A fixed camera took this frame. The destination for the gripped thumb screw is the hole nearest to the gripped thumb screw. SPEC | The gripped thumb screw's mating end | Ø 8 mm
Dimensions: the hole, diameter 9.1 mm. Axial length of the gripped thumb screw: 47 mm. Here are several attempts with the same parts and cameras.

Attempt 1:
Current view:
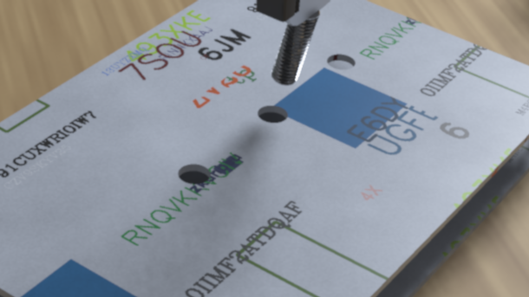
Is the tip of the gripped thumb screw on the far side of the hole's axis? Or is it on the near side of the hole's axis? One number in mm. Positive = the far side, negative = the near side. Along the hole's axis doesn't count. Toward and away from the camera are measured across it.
4
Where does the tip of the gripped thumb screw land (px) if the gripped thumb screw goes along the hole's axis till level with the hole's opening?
(280, 108)

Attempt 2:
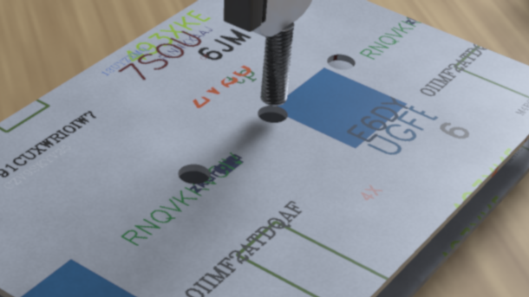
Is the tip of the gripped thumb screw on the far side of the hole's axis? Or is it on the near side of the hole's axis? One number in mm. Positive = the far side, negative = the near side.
0
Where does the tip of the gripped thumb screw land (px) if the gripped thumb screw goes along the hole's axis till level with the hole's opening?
(272, 114)
